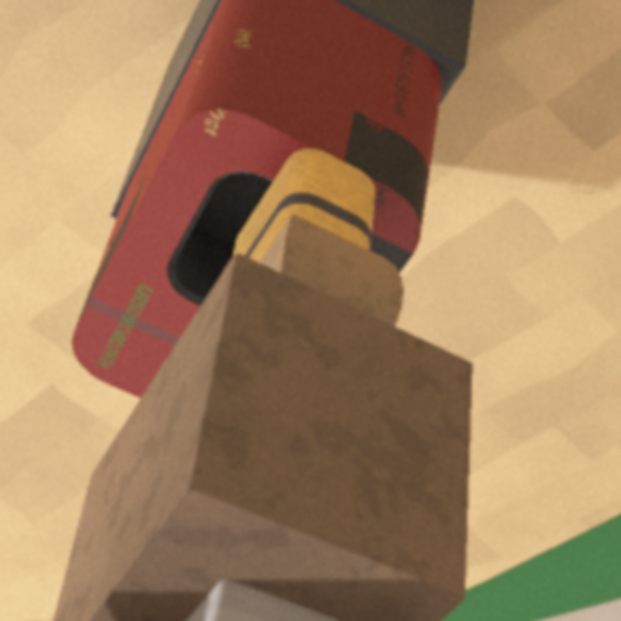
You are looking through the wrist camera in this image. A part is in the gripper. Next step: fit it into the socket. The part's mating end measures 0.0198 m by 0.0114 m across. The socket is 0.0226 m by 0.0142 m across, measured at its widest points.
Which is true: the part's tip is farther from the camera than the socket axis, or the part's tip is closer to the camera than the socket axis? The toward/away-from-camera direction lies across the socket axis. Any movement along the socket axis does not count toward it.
Closer
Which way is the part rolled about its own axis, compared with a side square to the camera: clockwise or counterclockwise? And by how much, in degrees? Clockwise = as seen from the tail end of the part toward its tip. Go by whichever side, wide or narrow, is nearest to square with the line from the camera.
Clockwise, 20°
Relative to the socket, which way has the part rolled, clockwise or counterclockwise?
Clockwise
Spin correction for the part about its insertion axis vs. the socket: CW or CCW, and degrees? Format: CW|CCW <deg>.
CCW 2
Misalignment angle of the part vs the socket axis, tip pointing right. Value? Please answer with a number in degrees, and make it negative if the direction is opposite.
-3
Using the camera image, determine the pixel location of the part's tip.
(305, 214)
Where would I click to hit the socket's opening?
(245, 251)
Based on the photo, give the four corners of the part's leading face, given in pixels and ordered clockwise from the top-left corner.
(300, 140), (381, 181), (309, 281), (232, 245)
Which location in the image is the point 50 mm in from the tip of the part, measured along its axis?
(255, 531)
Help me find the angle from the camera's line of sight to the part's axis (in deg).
39°
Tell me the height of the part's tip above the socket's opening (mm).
4 mm
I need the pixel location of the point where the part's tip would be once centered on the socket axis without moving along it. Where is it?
(239, 270)
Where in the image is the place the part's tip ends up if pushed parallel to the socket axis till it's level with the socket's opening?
(309, 194)
